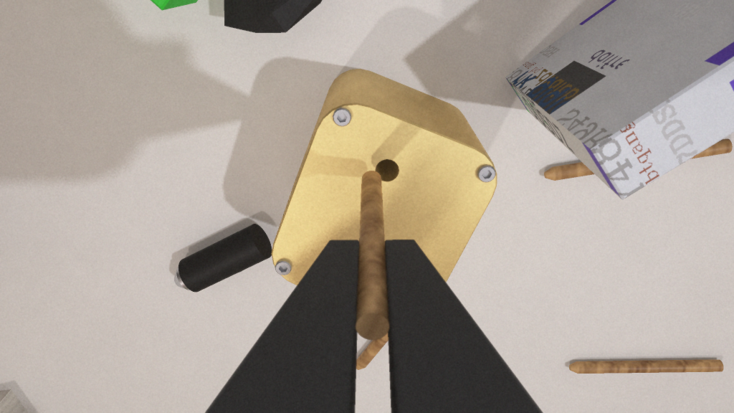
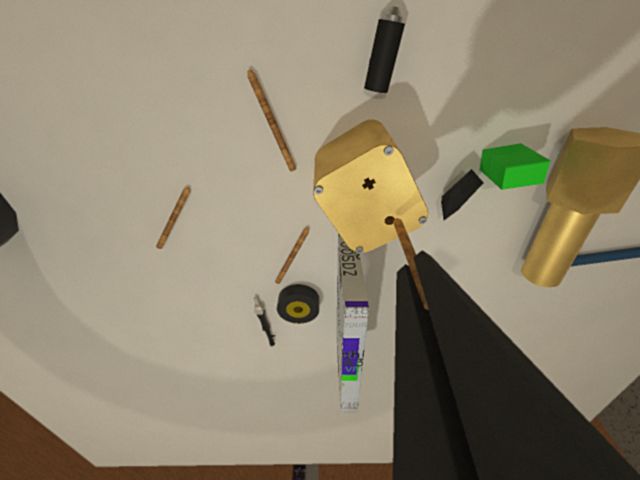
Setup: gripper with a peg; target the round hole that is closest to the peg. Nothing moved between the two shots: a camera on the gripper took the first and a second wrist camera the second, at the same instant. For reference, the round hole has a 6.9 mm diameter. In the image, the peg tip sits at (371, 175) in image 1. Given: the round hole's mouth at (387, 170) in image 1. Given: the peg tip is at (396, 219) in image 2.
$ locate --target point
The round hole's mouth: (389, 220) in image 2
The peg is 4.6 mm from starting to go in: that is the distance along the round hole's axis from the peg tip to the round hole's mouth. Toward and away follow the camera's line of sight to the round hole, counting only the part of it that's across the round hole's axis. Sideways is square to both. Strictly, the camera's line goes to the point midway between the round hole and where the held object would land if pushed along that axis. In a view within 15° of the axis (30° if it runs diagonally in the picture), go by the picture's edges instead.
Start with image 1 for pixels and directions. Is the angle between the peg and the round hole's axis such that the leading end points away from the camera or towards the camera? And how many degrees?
0°

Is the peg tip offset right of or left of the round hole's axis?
Left

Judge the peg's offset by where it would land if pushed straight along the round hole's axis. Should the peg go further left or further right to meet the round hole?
right
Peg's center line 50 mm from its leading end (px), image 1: (372, 268)
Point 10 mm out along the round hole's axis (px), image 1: (388, 183)
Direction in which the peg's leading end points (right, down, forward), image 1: [0.01, -0.41, 0.91]
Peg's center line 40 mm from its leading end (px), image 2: (413, 262)
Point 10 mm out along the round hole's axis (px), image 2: (392, 229)
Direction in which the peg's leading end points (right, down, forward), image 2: [0.00, -0.58, 0.81]
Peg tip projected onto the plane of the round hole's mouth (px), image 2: (395, 215)
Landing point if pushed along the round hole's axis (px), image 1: (371, 169)

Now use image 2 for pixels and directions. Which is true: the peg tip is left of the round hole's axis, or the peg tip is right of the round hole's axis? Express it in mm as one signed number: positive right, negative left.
4.1

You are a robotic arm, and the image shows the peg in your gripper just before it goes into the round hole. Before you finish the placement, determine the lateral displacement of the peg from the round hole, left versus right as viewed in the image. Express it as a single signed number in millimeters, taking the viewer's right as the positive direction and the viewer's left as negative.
+4.1 mm
